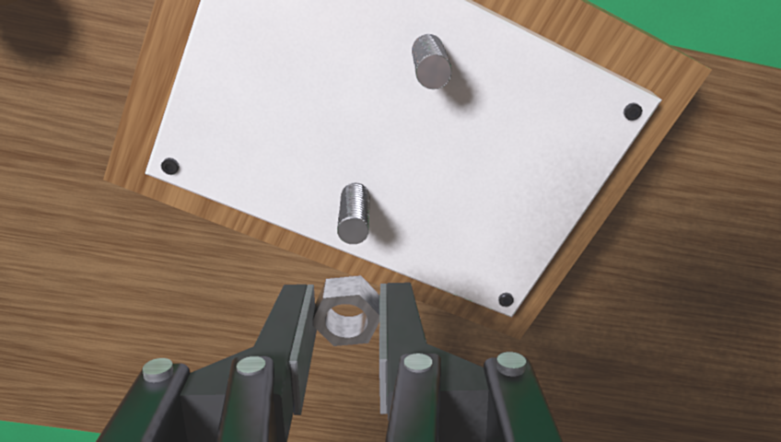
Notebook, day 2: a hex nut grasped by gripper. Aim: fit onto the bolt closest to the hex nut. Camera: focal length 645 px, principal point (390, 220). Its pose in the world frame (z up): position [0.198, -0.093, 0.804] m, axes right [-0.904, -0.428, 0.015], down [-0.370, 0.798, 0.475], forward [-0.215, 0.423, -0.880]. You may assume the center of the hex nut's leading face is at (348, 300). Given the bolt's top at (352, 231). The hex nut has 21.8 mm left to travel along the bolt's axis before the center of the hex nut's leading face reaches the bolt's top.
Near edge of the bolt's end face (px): (353, 217)
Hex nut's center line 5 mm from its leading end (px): (346, 315)
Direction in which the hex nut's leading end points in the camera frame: [0.01, -0.50, 0.86]
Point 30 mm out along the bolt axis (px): (347, 304)
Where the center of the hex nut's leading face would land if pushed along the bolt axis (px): (352, 248)
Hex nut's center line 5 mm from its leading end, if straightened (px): (347, 314)

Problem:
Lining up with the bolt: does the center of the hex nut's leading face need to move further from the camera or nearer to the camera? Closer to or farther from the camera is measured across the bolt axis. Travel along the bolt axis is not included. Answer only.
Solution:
Nearer

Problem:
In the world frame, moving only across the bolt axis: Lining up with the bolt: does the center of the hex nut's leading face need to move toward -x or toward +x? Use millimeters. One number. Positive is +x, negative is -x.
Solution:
+1.8

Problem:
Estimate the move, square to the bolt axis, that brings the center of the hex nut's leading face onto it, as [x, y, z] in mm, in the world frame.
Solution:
[1.8, -4.6, 0.0]

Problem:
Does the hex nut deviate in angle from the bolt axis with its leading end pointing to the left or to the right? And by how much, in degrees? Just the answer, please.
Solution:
1° right

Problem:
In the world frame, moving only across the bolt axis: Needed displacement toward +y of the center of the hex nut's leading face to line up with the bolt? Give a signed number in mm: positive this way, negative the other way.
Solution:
-4.6

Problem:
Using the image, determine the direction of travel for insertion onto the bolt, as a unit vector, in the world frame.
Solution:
[0.00, 0.00, -1.00]

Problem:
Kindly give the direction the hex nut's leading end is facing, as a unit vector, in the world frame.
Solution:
[-0.01, -0.04, -1.00]
